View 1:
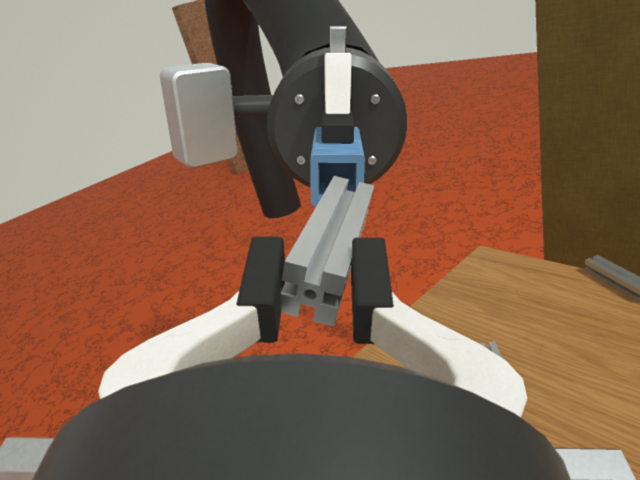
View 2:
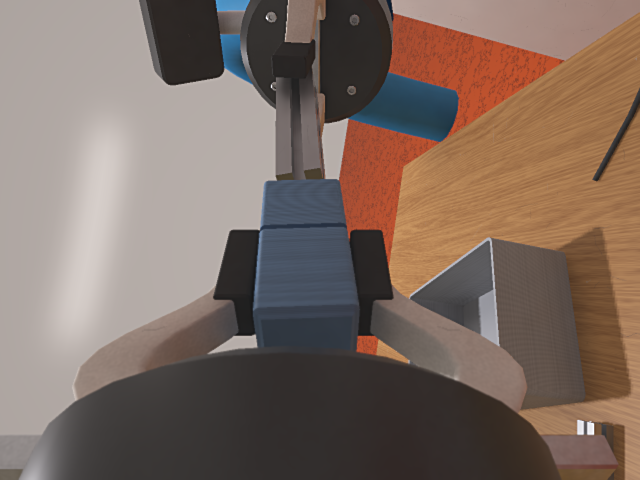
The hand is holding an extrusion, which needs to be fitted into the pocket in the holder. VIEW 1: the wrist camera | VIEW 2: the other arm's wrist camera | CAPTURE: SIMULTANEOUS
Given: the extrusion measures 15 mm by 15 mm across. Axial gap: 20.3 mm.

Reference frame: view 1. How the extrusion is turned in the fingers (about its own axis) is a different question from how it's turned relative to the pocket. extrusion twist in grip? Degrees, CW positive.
+10°
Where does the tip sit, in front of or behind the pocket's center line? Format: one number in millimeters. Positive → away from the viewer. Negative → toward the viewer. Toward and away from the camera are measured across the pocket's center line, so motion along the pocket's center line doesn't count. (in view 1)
0
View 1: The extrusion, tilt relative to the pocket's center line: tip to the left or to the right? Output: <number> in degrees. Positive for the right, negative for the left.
10
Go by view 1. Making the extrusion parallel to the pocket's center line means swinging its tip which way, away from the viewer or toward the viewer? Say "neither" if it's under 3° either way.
neither
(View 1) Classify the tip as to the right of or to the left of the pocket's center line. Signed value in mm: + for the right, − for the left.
5
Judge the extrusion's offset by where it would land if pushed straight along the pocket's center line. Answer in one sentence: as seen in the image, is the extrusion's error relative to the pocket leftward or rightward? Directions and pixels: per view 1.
Its error is rightward.
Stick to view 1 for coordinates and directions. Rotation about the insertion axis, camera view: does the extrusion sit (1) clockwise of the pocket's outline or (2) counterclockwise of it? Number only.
1
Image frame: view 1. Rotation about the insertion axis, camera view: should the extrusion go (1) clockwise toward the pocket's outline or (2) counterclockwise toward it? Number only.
2
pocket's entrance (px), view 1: (337, 181)
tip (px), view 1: (349, 199)
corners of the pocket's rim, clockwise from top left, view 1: (318, 162), (356, 162), (355, 199), (318, 198)
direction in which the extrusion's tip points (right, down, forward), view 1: [0.20, -0.44, 0.87]
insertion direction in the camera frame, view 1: [0.03, -0.46, 0.89]
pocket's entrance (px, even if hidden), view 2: (302, 211)
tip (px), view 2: (302, 188)
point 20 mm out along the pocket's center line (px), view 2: (301, 176)
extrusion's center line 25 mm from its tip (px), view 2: (300, 143)
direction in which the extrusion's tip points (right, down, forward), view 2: [0.06, 0.76, -0.65]
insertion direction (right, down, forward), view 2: [0.05, 0.63, -0.77]
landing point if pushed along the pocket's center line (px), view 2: (303, 223)
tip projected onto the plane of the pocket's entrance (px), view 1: (348, 181)
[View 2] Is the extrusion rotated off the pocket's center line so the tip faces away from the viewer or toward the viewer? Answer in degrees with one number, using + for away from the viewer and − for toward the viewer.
10
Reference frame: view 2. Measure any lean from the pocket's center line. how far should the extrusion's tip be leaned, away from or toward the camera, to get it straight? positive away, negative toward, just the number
-10°
